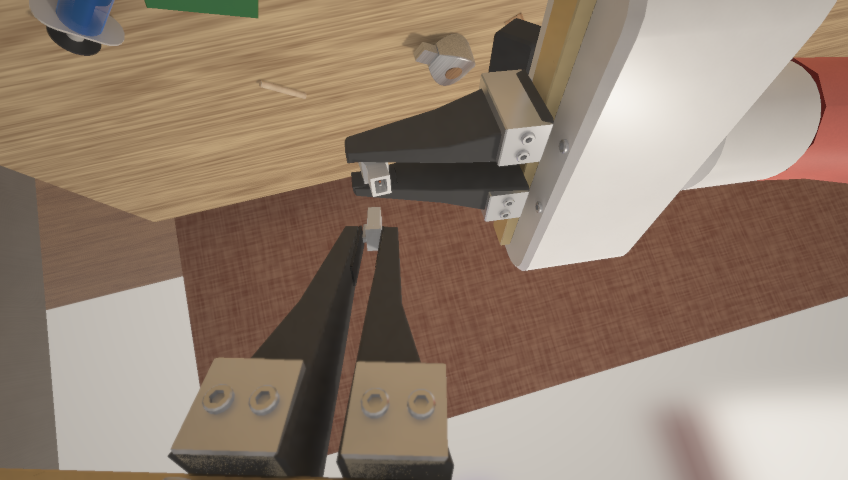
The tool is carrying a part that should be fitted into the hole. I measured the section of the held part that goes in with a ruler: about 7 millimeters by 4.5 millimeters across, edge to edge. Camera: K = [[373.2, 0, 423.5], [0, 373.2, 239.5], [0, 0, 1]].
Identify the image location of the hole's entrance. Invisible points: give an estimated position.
(381,186)

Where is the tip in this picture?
(374,215)

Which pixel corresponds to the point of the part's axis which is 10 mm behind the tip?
(374,230)

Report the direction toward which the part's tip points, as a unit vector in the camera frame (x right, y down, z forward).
[-0.09, -0.56, 0.82]

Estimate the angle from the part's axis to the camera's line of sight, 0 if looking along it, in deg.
30

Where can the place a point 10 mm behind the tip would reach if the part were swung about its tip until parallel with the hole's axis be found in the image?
(381,236)

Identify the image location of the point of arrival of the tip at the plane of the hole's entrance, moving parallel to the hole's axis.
(366,187)

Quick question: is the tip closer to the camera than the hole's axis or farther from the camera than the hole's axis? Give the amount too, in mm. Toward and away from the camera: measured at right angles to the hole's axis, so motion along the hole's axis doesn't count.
2 mm closer

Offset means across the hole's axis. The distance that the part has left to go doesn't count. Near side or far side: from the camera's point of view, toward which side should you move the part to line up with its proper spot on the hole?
Far side

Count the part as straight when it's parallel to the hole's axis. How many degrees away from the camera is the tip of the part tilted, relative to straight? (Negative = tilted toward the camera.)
23°

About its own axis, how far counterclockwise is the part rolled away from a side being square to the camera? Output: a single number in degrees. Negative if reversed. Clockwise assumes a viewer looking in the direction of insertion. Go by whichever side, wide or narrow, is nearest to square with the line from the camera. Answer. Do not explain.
6

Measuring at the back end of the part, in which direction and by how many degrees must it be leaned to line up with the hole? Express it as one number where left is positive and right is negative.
-9°
